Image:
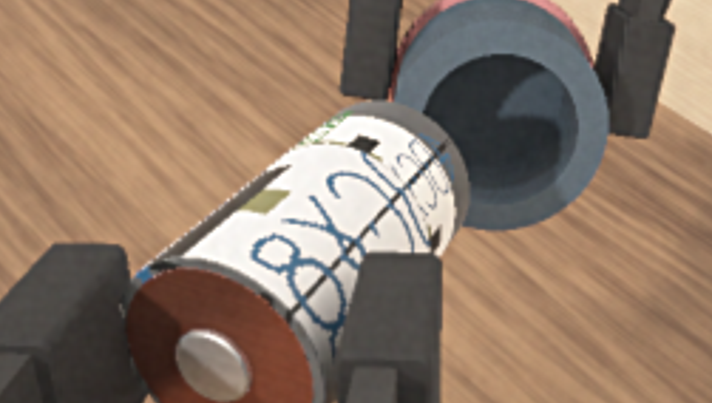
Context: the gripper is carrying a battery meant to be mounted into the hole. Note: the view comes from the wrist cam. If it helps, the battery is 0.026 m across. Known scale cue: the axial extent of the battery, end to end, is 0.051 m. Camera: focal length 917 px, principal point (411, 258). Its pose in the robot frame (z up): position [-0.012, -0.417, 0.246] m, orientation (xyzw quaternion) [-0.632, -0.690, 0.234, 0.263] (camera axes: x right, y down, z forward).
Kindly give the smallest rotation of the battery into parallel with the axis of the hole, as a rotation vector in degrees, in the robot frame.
[-7, -5, 17]
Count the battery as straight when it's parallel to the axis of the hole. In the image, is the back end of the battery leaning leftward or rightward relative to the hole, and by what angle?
Leftward, 19.4°
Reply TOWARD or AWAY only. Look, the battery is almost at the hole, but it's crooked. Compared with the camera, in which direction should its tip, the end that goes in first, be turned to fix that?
AWAY
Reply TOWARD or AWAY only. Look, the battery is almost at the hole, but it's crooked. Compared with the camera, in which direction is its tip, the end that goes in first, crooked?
TOWARD
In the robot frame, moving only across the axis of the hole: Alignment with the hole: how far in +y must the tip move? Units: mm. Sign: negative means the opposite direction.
17.3
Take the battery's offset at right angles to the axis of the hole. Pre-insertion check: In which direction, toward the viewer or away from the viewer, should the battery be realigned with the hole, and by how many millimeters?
Toward the viewer, 1.6 mm
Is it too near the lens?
No
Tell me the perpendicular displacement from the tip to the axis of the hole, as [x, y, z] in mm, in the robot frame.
[-1.4, 17.3, 3.3]
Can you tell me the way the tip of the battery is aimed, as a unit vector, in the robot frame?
[-0.90, 0.32, -0.28]
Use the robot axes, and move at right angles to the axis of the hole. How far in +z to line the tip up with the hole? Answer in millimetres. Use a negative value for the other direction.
3.3
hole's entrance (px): (498, 132)
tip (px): (390, 180)
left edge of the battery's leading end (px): (314, 170)
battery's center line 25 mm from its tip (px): (317, 256)
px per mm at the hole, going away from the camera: 5.7
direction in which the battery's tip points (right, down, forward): [0.36, -0.47, 0.81]
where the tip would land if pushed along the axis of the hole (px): (395, 142)
